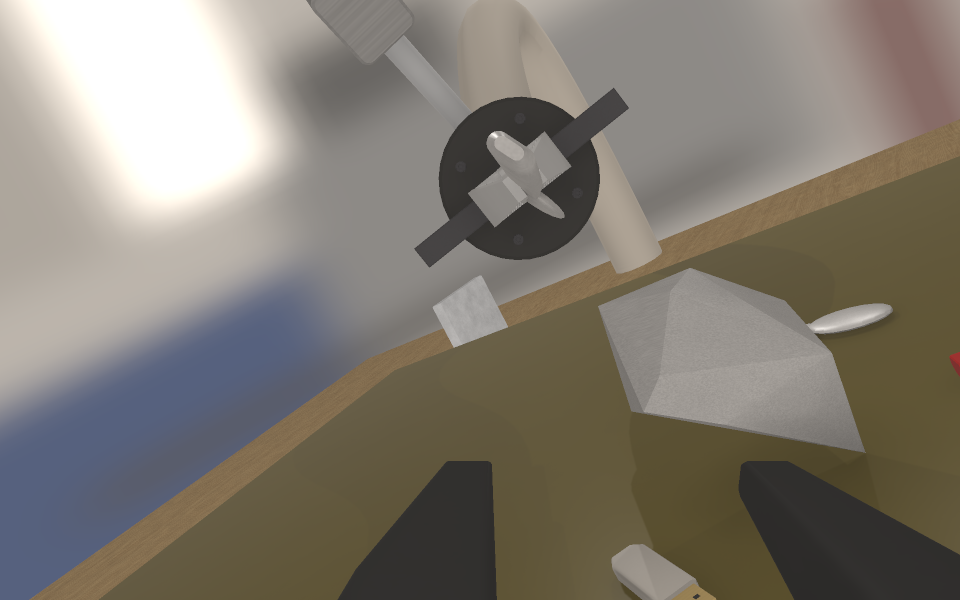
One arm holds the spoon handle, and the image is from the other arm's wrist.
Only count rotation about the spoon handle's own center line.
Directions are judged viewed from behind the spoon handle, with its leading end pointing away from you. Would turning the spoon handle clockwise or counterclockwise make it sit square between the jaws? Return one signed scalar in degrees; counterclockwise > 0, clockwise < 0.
18

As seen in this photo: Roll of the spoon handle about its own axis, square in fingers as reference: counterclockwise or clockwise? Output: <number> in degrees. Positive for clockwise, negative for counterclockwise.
-18

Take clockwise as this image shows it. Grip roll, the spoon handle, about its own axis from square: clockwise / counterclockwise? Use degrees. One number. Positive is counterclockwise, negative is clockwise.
18

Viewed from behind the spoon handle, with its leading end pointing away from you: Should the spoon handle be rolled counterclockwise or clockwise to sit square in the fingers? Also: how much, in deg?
Counterclockwise, 18 deg
